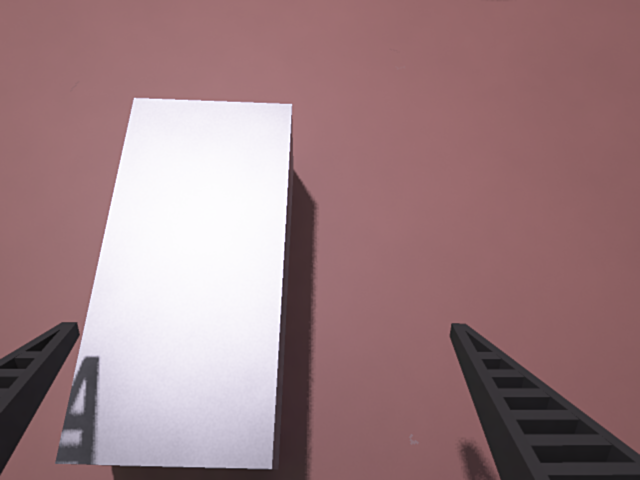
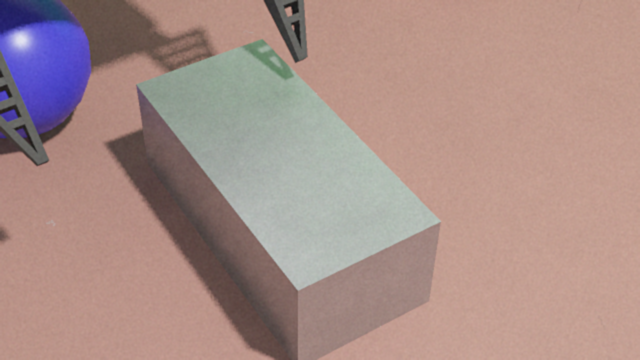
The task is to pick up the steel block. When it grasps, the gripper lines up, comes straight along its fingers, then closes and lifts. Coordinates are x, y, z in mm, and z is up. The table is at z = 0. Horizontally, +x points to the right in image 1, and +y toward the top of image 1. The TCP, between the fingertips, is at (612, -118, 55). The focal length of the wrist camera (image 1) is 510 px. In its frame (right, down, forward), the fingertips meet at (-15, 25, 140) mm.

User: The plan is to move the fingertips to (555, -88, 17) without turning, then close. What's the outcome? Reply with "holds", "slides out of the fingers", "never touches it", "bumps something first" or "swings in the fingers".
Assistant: bumps something first

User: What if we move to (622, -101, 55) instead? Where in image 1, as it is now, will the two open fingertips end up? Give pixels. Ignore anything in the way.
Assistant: (124, 269) and (477, 272)

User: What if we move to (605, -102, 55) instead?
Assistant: (61, 273) and (417, 275)
